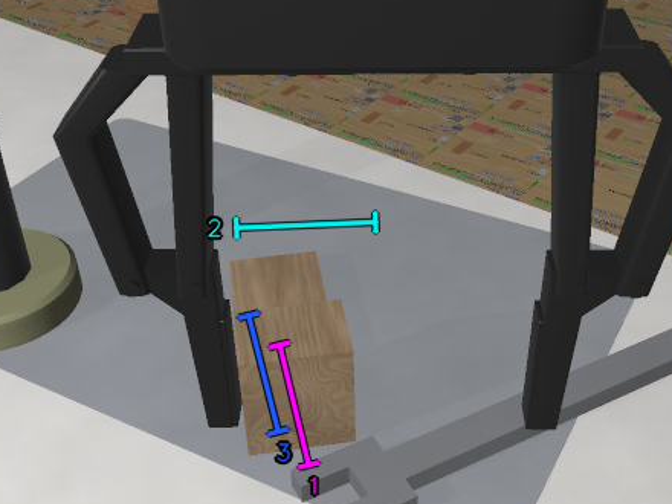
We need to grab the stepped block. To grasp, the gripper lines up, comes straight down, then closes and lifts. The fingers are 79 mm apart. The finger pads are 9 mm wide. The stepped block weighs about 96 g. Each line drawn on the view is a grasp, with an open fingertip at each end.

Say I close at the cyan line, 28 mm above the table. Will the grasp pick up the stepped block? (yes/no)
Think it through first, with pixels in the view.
Open fingertips: (236, 227) and (375, 222)
Way in: clear.
Between the pads: nothing. They close 16 mm short of it.
Answer: no
